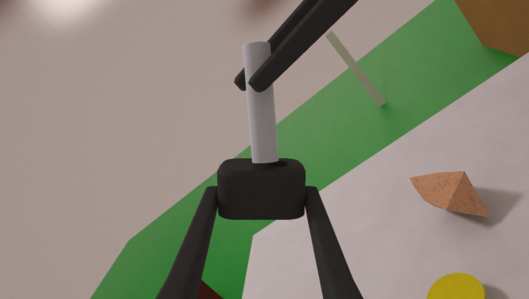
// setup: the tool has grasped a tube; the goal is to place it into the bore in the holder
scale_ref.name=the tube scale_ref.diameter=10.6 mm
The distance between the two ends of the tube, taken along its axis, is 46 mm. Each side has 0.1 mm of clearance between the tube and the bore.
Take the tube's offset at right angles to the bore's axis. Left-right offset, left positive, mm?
5.1 mm
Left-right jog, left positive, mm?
-5.1 mm
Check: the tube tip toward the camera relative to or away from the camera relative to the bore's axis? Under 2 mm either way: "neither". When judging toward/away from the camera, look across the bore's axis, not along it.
toward
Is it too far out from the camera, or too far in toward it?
Too far in toward the camera, 7.0 mm.
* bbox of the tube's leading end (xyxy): [252, 159, 278, 163]
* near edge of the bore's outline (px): (278, 166)
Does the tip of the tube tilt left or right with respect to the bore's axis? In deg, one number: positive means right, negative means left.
5
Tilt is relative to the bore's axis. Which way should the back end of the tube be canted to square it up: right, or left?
It should be canted right.
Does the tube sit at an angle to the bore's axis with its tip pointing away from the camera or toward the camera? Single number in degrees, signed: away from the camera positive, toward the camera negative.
-6
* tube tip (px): (265, 161)
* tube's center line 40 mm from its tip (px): (257, 59)
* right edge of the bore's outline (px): (290, 163)
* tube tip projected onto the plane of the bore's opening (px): (265, 167)
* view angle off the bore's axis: 77 degrees
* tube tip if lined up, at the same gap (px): (277, 157)
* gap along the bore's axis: 2.5 mm
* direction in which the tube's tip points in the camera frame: [0.08, 0.99, 0.10]
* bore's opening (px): (277, 163)
